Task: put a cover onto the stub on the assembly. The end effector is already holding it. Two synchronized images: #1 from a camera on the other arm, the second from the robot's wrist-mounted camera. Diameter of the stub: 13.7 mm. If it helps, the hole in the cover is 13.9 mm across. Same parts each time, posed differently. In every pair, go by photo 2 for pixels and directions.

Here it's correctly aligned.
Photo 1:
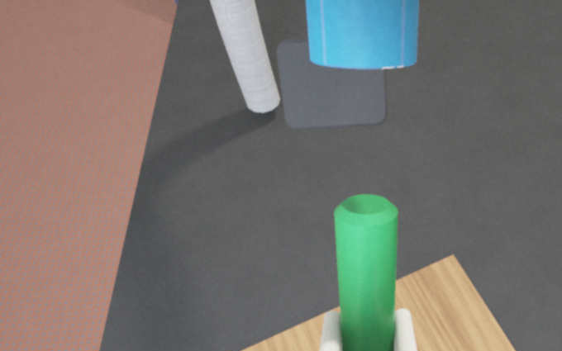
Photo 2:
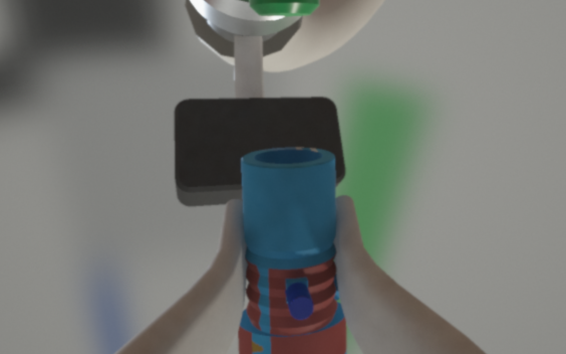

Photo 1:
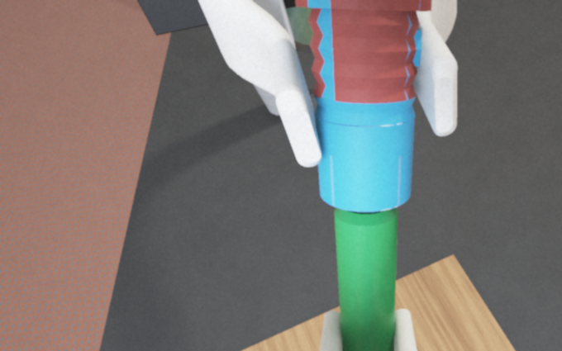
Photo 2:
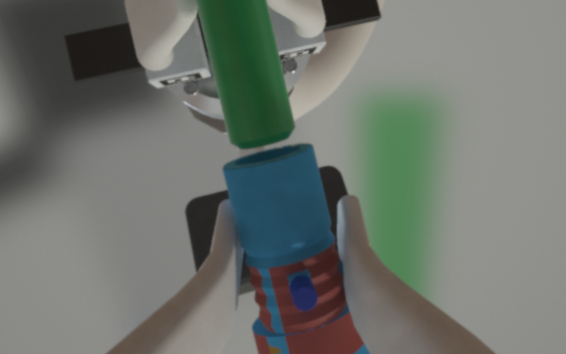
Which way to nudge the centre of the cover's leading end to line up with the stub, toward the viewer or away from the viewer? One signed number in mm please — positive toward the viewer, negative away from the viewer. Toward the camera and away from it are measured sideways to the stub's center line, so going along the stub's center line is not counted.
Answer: 0.0
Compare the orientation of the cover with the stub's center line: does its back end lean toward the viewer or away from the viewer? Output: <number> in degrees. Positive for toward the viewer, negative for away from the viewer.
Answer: 0
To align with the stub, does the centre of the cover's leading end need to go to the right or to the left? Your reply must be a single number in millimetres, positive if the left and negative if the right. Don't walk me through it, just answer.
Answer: 0.0
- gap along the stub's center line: 2.6 mm

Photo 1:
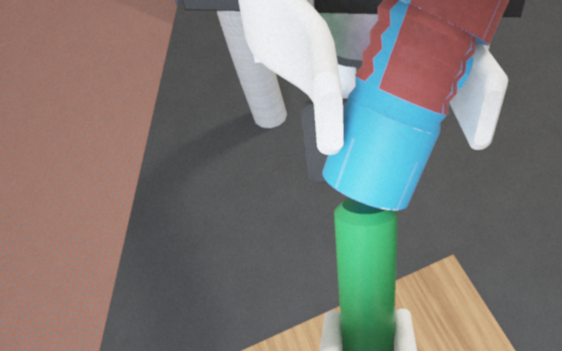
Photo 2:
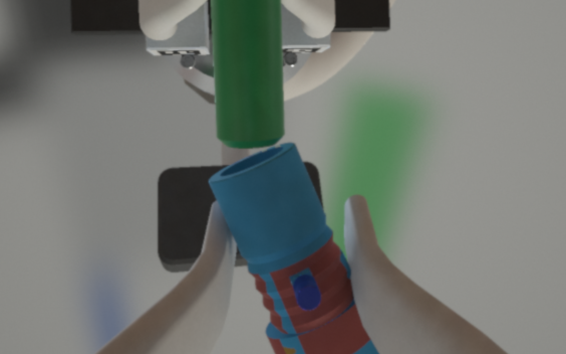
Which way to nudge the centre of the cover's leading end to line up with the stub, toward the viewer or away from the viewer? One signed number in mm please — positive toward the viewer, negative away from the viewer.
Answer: 0.0
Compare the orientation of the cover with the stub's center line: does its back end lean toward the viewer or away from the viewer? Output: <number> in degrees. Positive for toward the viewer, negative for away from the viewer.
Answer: +3
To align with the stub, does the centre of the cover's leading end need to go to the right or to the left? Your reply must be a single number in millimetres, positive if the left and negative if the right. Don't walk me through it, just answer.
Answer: 0.0
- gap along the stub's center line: 3.5 mm

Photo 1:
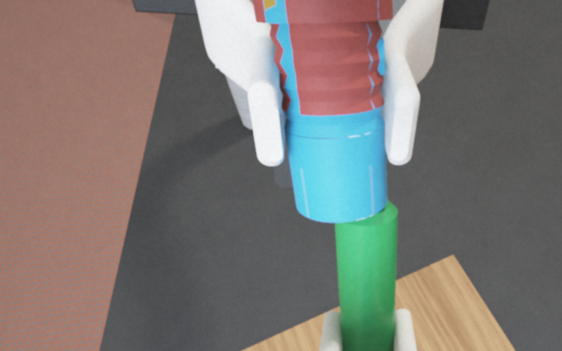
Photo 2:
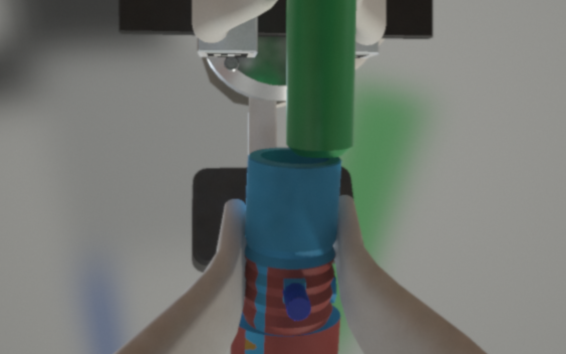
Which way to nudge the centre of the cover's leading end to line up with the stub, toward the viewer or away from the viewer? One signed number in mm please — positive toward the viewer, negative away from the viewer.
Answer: 0.0
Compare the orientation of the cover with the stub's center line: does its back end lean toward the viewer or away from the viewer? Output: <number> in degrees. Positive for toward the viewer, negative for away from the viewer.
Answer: 0
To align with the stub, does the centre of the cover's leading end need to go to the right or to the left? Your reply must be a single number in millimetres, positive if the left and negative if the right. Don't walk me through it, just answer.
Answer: -5.0
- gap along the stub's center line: 0.8 mm

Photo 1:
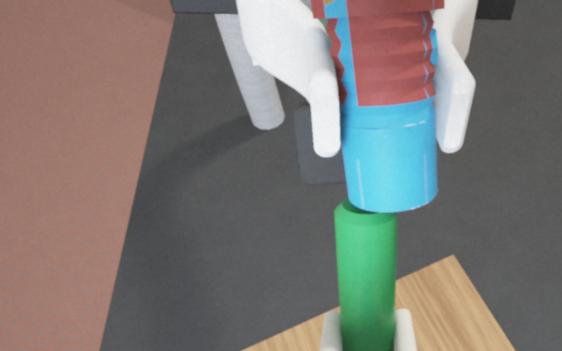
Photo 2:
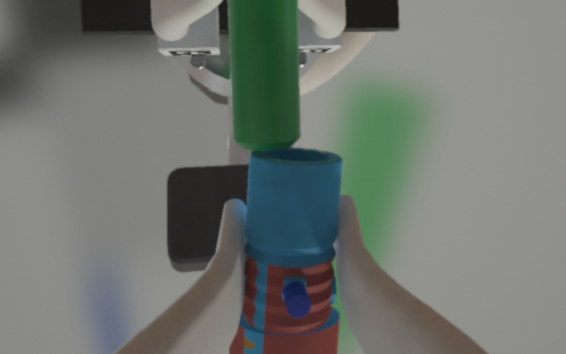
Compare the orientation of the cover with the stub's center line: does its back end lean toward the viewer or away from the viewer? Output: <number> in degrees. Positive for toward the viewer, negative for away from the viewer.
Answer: +1
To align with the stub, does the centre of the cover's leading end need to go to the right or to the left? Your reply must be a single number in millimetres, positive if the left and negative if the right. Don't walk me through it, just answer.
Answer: +5.9
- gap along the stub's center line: 2.0 mm

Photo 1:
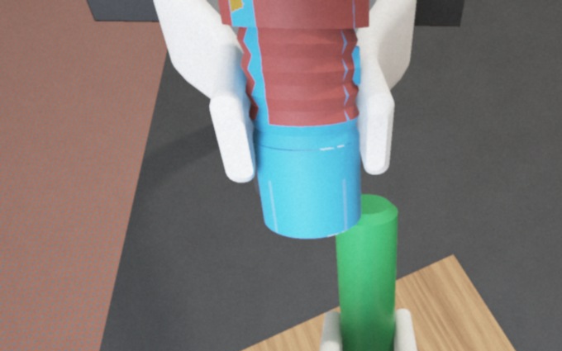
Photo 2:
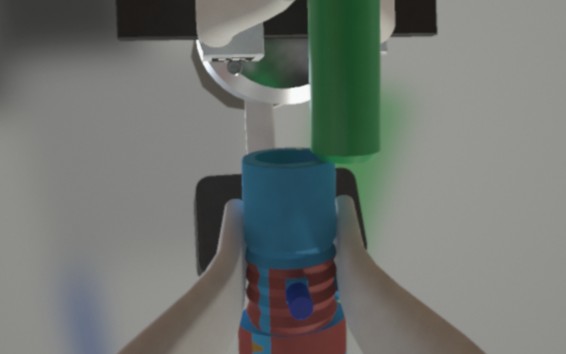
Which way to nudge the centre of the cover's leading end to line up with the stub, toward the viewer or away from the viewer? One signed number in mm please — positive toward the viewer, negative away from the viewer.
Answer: +3.5
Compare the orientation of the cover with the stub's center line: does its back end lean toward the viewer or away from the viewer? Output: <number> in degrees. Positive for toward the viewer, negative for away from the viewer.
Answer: 0
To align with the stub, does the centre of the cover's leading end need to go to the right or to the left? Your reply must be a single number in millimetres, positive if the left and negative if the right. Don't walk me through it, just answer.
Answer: -11.4
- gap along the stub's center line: 0.1 mm
